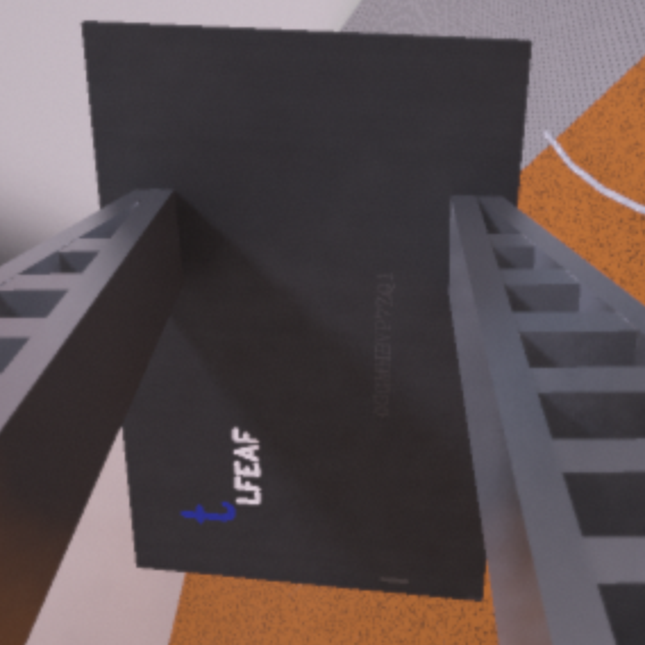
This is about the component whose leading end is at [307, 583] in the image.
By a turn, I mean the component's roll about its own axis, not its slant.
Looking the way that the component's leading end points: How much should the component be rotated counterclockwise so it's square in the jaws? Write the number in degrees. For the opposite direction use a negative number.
+5.4
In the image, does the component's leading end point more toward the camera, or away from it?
Away
